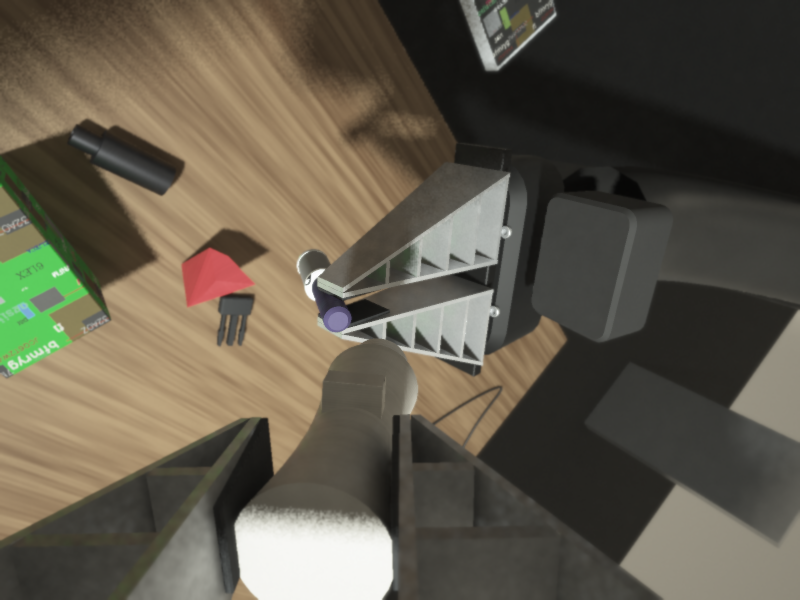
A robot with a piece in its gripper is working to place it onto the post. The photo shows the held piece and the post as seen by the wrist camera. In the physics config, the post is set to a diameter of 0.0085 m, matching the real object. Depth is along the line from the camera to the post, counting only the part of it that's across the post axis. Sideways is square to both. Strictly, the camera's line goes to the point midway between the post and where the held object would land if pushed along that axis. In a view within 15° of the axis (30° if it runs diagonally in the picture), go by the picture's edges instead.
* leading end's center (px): (378, 366)
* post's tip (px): (338, 321)
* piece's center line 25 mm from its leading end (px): (362, 413)
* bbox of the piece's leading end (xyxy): [349, 338, 408, 393]
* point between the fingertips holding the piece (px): (332, 451)
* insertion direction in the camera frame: [-0.29, -0.38, 0.88]
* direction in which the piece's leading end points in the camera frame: [0.09, -0.25, 0.96]
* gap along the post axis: 0.0294 m
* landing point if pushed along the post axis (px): (353, 317)
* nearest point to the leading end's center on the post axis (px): (359, 370)
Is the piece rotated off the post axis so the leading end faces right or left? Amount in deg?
17° right
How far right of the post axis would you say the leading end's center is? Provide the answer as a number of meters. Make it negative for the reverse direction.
0.0047
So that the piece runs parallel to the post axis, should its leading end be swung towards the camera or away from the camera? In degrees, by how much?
17° towards
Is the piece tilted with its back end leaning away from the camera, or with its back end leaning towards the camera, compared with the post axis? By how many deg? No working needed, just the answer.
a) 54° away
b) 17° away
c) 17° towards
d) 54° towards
c
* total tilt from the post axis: 24°
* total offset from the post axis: 0.0048 m
